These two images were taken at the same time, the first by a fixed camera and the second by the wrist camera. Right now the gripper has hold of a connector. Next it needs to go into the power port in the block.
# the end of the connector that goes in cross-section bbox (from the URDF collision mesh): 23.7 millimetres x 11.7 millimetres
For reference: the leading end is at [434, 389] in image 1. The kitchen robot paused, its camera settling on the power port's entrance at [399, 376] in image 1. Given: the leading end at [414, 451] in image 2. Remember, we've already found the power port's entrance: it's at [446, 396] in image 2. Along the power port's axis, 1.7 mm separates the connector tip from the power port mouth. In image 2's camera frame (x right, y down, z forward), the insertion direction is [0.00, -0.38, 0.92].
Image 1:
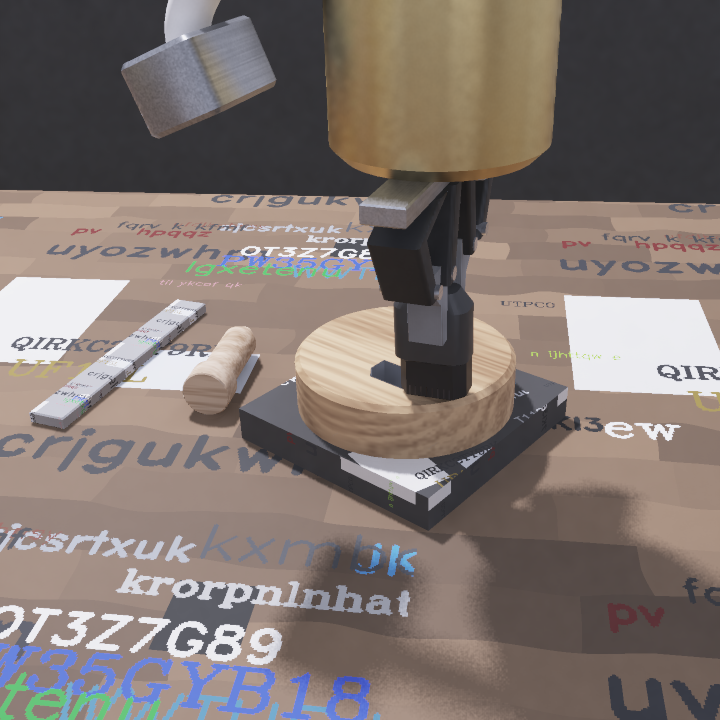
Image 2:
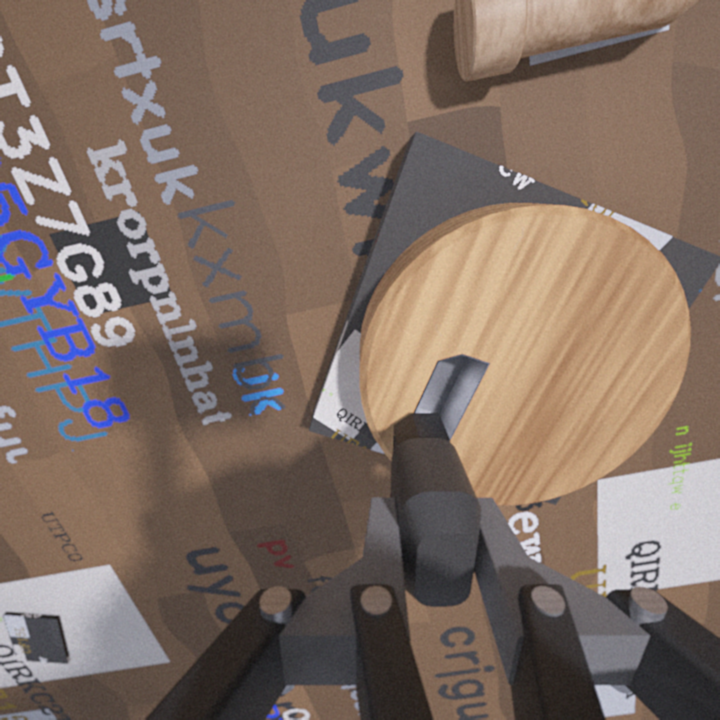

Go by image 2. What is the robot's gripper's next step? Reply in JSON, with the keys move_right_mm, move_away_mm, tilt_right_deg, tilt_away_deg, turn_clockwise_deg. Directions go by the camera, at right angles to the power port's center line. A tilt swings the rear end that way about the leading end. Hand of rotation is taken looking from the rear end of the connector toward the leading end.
{"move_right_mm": 12.3, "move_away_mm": -12.5, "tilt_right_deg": -2, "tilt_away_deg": 1, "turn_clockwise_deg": 20}
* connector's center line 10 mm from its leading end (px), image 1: [434, 364]
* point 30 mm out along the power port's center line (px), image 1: [398, 301]
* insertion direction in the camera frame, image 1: [0.03, 0.88, 0.48]
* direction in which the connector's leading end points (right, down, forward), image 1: [0.05, 0.89, 0.45]
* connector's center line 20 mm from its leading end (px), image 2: [426, 501]
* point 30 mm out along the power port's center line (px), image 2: [477, 469]
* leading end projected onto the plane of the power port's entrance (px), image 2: [413, 447]
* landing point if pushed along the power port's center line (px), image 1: [434, 394]
